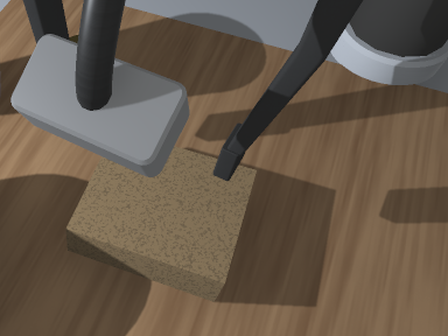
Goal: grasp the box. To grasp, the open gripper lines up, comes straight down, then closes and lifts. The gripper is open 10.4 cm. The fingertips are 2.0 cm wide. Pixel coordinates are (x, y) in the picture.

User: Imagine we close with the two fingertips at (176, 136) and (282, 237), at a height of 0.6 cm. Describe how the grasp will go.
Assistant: A finger catches its edge, and pushes it aside.
